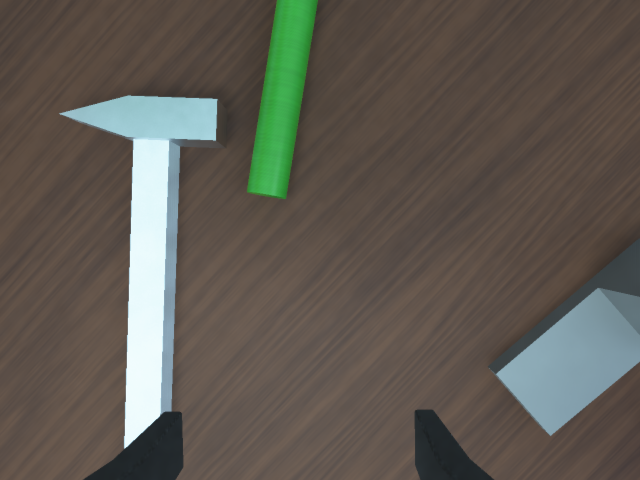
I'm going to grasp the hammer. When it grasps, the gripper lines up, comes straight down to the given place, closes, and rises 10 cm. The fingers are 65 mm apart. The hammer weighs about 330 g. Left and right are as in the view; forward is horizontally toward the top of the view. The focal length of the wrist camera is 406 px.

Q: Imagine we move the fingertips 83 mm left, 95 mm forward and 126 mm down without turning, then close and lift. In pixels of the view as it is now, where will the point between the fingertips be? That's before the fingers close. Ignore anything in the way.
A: [172, 166]

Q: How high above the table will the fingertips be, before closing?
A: 13 mm

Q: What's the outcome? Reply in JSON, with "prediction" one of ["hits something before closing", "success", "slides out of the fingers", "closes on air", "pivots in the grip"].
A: {"prediction": "success"}

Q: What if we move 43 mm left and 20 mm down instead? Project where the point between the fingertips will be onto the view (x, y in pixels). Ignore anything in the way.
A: [173, 406]

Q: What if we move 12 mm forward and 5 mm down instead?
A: [299, 389]

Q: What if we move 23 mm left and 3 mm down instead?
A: [218, 433]
